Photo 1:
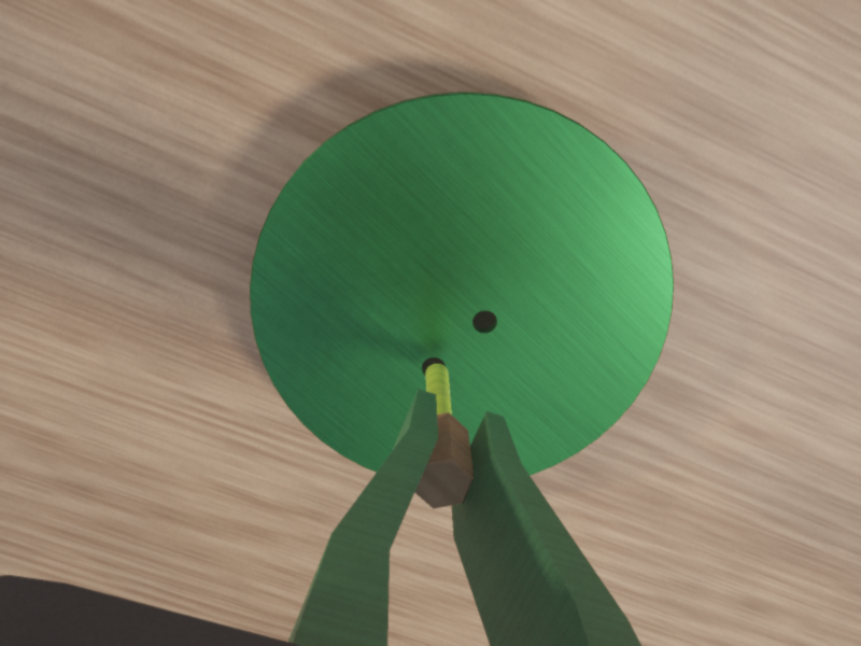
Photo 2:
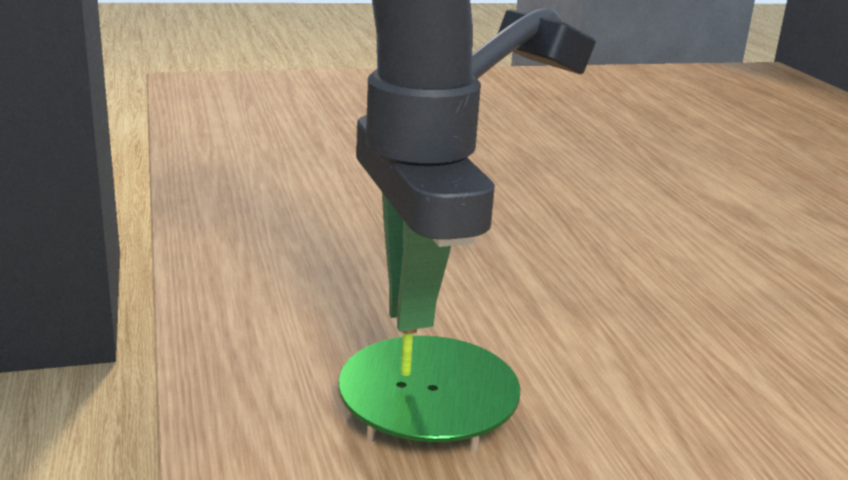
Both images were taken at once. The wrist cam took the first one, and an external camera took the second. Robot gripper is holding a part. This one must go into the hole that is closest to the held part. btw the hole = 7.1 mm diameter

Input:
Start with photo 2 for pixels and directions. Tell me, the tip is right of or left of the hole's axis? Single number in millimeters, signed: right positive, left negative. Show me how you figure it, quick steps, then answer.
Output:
Tip at (405, 372), hole at (401, 384)
Gap along the axis ≈ 8.6 mm
Pushed straight in, it lands at (405, 384)
Its miss has a component of 3.8 px right
Scale that way ≈ 1.55 px/mm
Offset = 3.8 / 1.55 = 2.5 mm
Answer: 2.5

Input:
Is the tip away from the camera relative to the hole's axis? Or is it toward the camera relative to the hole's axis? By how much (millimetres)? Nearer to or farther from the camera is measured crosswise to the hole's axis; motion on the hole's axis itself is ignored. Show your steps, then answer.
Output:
Photo 2: tip at (405, 372), hole at (401, 384)
Photo 1: tip at (437, 373), hole at (433, 368)
Let g be the gap along the axis, d the offset away from photo 2's camera, and s the offset to the right in photo 2
s ≈ 2.4 mm
In photo 2 it looks 7.7 mm out along the axis: 0.83 g + 0.55 d = 7.7
In photo 1 it looks 1.6 mm out along the axis: 0.45 g - 0.6 d - 0.66 s = 1.6
Solving: g = 8.5 mm, d = 1.1 mm
Answer: away, 1.1 mm

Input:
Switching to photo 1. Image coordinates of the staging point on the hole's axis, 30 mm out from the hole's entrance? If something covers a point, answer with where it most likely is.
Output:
(435, 421)

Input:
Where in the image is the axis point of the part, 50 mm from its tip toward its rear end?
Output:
(442, 478)

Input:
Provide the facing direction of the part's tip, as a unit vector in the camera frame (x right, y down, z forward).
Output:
[-0.01, -0.40, 0.92]

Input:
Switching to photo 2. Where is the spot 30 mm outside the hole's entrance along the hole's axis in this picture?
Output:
(403, 344)

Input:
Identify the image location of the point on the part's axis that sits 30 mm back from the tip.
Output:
(407, 332)

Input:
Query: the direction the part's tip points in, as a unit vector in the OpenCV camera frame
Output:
[-0.05, 0.91, 0.42]

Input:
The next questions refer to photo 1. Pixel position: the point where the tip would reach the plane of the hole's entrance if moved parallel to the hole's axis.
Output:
(436, 360)
